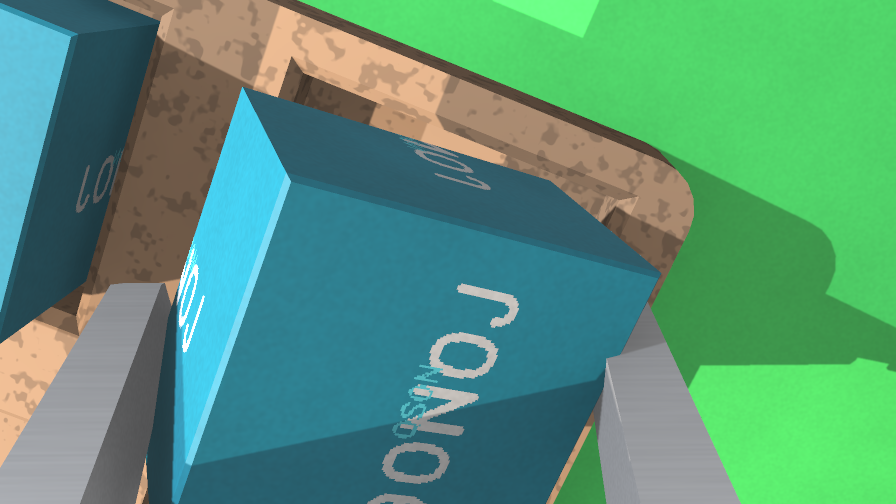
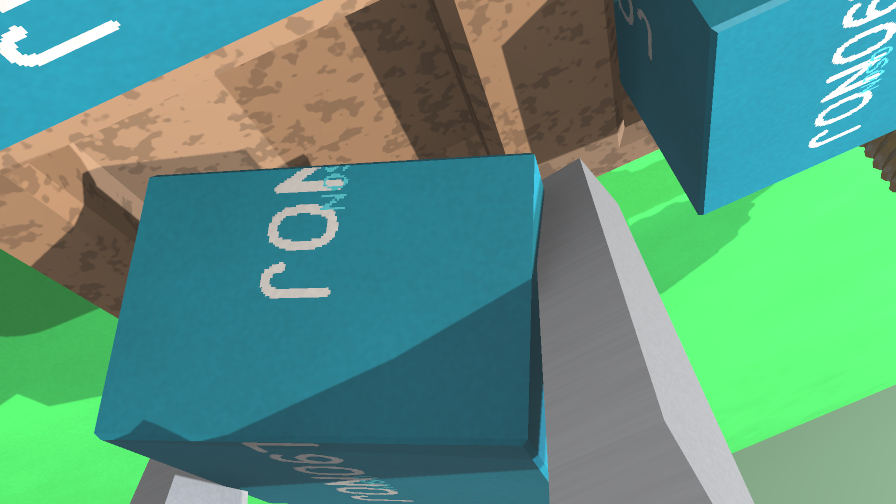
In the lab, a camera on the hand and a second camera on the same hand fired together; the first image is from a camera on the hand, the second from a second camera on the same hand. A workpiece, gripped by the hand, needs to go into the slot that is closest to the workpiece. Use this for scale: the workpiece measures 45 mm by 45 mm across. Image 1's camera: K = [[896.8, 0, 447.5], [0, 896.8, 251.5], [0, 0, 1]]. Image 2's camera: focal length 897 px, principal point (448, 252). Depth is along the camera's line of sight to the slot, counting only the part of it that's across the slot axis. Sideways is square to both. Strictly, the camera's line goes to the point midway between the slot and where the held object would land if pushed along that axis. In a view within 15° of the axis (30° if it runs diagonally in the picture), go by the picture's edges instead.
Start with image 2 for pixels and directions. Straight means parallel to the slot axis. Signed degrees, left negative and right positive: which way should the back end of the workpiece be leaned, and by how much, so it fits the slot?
+24.0°

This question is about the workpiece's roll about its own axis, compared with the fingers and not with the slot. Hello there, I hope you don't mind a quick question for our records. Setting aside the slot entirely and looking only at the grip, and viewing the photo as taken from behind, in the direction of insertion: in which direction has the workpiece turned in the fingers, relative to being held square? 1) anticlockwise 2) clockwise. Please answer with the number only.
2

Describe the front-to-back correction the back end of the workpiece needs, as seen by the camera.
Leaning toward the camera

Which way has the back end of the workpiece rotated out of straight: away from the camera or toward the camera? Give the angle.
Away from the camera, 3.5°

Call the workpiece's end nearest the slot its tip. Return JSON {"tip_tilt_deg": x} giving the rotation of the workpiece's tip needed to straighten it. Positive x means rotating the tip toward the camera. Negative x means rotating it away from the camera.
{"tip_tilt_deg": -3.5}

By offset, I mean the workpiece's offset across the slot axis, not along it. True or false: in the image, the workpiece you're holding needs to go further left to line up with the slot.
True

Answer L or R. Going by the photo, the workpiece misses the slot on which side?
R

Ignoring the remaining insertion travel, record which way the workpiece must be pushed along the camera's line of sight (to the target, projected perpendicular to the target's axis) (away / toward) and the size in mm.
Toward, 1.3 mm

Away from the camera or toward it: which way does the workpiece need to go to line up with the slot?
toward

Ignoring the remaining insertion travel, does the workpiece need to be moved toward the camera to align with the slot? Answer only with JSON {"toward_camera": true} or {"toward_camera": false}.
{"toward_camera": true}
